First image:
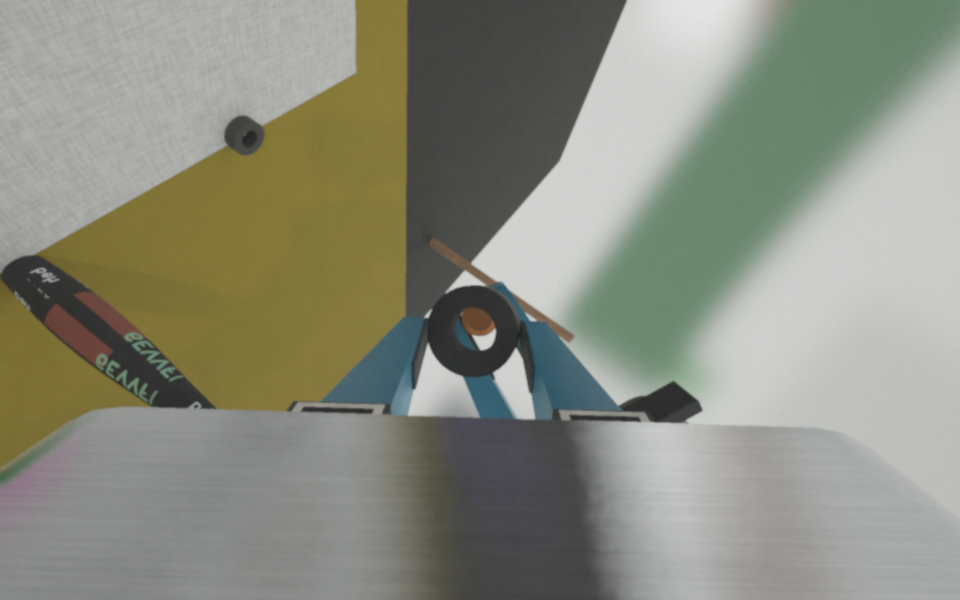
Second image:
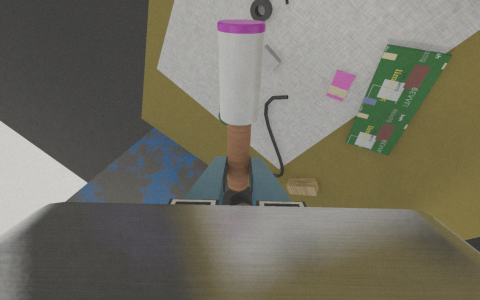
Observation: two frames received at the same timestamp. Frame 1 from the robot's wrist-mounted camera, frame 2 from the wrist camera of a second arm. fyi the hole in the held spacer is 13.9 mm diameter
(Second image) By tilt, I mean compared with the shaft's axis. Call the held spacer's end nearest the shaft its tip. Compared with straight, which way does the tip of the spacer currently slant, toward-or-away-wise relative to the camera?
Toward the camera

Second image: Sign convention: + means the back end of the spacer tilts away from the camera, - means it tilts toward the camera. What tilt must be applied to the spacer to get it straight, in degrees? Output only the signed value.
-5

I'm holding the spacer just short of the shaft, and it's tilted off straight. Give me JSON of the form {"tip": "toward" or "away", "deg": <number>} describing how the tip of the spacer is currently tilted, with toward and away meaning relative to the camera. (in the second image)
{"tip": "toward", "deg": 5}

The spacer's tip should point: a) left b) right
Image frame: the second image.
b

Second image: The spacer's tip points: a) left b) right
a

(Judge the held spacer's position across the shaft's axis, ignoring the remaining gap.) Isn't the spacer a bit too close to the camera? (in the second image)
Yes

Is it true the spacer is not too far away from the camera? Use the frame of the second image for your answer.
Yes

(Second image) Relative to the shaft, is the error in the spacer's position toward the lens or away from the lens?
Toward the lens

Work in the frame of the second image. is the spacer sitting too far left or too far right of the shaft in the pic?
too far right

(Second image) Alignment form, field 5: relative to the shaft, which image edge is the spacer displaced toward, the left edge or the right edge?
Right edge

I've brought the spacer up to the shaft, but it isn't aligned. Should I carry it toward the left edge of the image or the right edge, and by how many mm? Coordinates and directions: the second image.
The left edge, 2 mm
